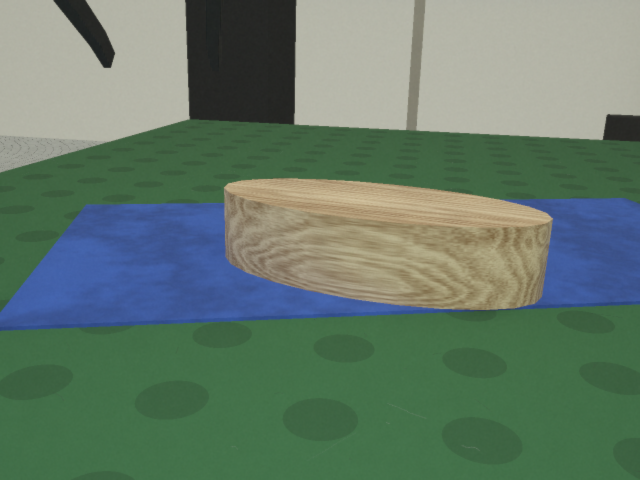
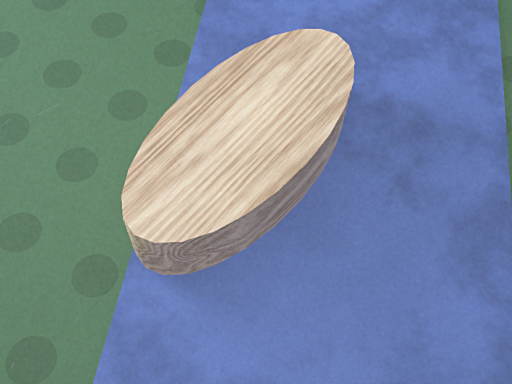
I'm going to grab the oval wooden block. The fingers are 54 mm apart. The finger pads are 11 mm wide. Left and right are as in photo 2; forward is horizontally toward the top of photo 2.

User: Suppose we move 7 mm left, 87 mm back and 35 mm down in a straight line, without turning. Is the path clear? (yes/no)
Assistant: yes
